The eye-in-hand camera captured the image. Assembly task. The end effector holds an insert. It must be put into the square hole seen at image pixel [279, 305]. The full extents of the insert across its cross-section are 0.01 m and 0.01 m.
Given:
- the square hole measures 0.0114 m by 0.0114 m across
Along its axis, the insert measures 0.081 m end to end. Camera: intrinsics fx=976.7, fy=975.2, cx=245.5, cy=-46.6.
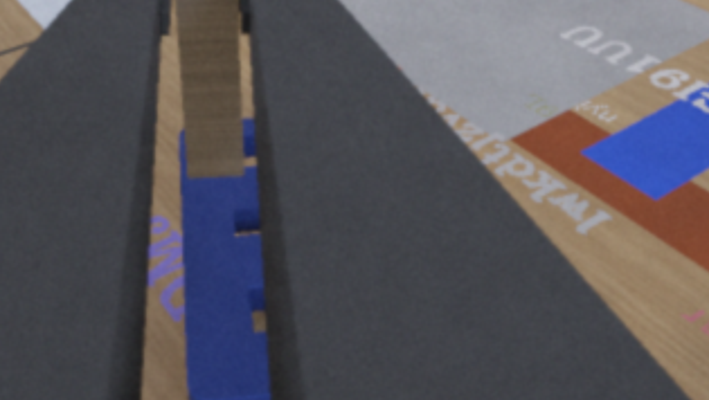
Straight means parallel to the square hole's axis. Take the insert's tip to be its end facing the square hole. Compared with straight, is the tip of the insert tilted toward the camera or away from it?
The tip is tilted 2° away from the camera.
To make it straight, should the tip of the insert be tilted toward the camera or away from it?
The tip should be tilted 2° toward the camera.
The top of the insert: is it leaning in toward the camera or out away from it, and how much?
In toward the camera, 2 degrees
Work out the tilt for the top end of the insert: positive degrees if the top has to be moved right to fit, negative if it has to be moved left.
-2°
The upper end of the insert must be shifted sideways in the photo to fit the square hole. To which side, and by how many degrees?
Left, 2°
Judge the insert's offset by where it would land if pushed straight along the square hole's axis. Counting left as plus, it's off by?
9.9 mm
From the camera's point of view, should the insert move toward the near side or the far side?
Toward the far side.
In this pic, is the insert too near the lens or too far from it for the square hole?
Too near
